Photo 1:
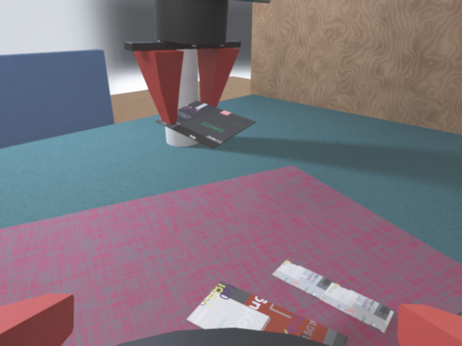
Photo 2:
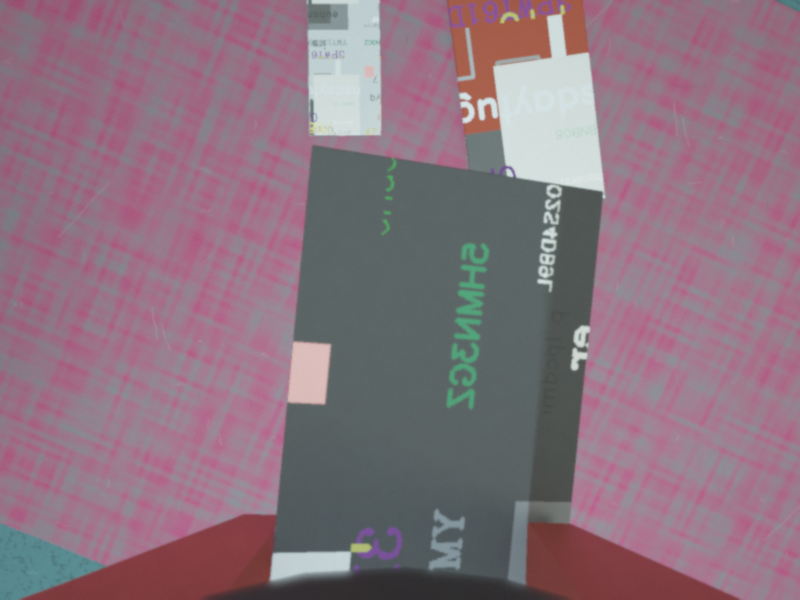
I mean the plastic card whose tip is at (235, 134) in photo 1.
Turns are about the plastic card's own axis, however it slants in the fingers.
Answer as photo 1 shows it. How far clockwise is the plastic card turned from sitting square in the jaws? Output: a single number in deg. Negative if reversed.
-16
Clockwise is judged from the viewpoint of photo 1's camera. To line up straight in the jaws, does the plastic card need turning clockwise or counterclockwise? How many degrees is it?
16 deg clockwise
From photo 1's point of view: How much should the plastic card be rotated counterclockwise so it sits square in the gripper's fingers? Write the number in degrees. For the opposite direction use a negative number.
-16
